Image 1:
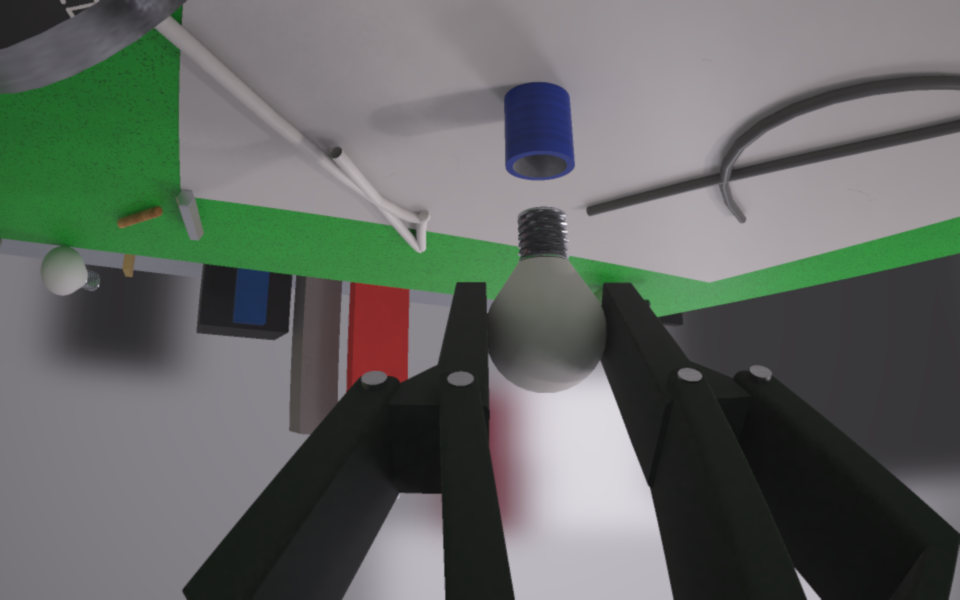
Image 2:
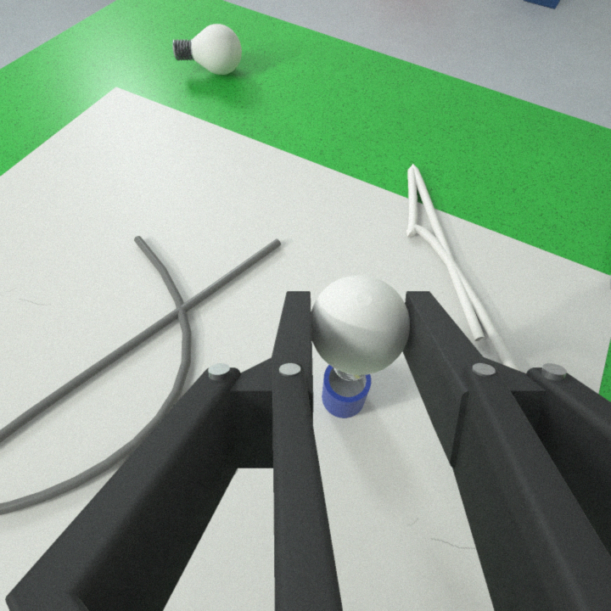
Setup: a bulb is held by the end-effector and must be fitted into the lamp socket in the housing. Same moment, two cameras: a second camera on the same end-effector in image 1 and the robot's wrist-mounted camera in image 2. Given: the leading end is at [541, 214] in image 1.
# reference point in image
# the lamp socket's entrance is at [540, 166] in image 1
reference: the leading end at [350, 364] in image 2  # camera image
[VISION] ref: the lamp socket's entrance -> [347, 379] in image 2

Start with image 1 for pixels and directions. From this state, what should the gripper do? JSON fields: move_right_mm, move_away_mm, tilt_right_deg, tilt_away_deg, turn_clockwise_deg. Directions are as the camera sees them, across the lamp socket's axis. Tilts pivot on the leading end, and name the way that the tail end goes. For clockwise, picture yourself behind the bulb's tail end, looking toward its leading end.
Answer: {"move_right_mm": 0.0, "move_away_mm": -0.2, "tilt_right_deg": 0, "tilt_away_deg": 0, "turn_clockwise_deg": 0}

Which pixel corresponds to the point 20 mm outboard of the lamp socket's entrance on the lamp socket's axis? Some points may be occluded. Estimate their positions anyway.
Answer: [542, 232]

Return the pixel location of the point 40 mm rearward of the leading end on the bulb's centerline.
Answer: [546, 360]

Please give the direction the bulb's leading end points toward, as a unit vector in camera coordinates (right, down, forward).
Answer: [-0.01, -0.98, 0.19]

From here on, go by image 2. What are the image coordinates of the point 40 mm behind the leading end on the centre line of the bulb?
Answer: [361, 313]

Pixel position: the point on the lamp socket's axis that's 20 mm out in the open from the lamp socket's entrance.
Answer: [351, 359]

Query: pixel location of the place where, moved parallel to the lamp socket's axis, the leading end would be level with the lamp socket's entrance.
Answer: [347, 378]

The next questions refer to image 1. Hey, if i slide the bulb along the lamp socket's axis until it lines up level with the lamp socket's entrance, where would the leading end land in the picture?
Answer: [540, 166]
